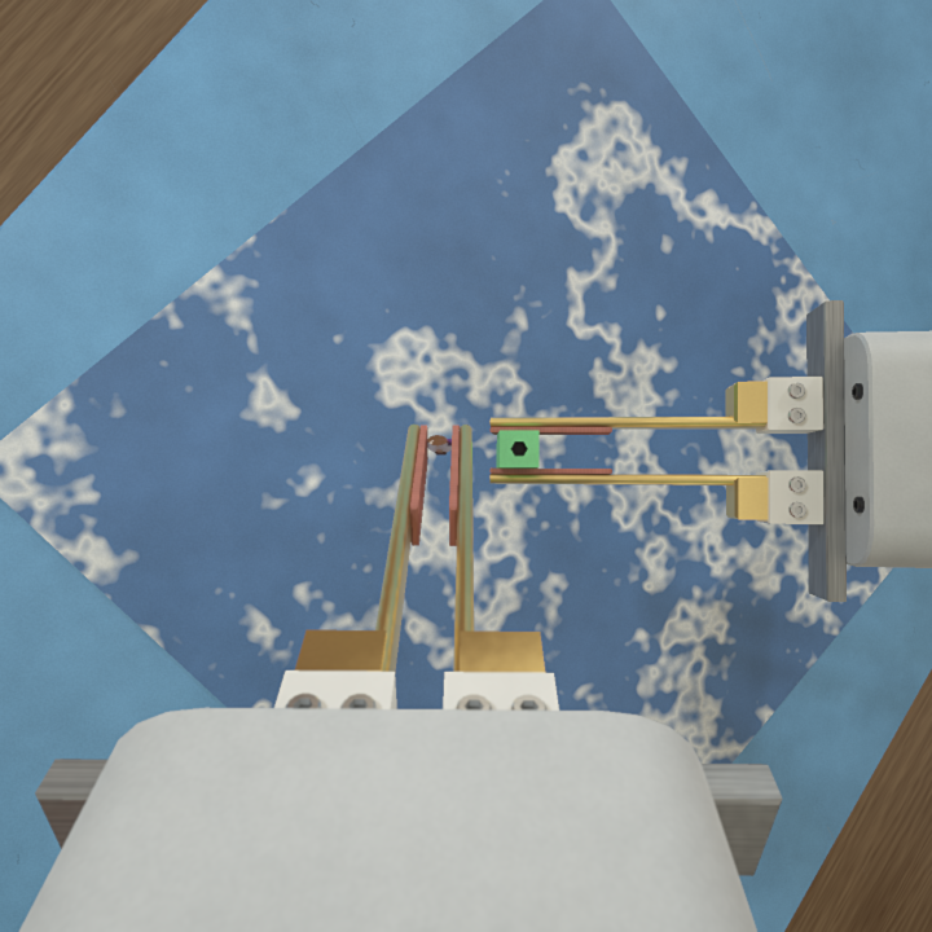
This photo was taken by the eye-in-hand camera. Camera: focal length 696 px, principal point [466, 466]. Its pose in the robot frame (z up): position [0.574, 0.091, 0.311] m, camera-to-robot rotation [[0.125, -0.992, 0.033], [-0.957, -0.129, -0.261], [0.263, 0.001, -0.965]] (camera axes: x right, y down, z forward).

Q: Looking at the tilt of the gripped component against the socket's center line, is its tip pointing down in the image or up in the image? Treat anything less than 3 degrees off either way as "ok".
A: ok
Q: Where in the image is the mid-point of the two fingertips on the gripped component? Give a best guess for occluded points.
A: [440, 441]
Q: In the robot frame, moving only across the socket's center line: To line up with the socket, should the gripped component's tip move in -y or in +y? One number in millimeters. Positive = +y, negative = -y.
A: -24
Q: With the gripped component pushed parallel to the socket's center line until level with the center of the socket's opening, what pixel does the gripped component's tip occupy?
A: [443, 450]
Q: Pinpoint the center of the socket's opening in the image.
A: [519, 448]
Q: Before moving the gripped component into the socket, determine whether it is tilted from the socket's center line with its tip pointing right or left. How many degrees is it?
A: 0 degrees
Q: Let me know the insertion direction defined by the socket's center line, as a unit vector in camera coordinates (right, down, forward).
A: [0.00, 0.03, 1.00]
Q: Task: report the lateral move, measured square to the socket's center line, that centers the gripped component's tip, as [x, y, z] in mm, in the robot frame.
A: [3.6, -23.8, 6.6]
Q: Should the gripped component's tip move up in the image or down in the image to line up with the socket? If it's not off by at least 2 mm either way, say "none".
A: none
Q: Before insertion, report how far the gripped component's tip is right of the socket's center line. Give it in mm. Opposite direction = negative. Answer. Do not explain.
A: -25
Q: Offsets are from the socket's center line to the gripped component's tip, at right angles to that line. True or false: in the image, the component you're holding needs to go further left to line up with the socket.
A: False
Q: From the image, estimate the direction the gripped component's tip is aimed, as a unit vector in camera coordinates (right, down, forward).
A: [0.00, 0.03, 1.00]
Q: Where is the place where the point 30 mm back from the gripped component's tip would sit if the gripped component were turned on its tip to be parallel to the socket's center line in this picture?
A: [436, 440]
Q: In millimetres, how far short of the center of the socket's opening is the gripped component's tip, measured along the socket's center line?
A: Hard to tell when looking along the axis: about 0 to 23 mm. A side view would help.
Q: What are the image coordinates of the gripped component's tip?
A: [441, 447]
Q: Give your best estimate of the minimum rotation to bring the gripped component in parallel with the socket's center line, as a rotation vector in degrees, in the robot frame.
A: [0, 0, 0]
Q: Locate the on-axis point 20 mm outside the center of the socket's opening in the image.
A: [524, 444]
